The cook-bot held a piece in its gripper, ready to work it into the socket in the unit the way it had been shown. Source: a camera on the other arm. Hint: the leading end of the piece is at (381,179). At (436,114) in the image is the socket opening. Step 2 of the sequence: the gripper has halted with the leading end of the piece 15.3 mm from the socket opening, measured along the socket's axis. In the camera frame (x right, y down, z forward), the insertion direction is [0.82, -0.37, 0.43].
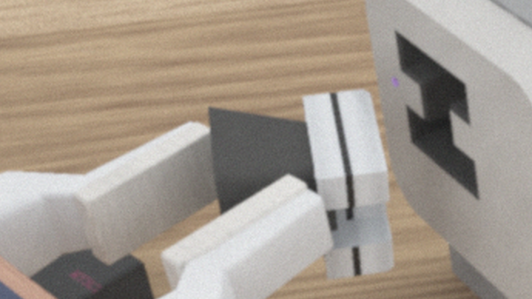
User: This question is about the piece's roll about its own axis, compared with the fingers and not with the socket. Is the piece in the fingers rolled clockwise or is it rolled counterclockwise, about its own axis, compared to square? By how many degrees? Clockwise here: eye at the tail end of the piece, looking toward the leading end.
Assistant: 9 degrees clockwise

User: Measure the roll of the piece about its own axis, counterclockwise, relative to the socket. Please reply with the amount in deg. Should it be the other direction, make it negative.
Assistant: -7

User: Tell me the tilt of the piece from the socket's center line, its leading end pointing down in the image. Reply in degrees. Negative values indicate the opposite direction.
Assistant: +15

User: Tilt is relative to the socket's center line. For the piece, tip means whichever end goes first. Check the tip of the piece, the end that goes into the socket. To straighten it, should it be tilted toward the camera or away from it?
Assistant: Away from it

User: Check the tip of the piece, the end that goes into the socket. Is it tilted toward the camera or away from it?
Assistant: Toward the camera

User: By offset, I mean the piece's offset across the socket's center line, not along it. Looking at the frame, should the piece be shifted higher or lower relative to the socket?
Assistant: Higher

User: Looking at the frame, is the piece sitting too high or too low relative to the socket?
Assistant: Too low

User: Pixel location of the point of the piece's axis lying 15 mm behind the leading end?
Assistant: (300,189)

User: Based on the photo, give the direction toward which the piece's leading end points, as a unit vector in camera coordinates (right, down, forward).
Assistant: [0.97, -0.13, 0.18]

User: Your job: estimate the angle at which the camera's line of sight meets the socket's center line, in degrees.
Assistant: 68

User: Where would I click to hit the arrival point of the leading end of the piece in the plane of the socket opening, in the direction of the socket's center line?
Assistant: (451,149)

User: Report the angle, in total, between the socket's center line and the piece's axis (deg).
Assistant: 22
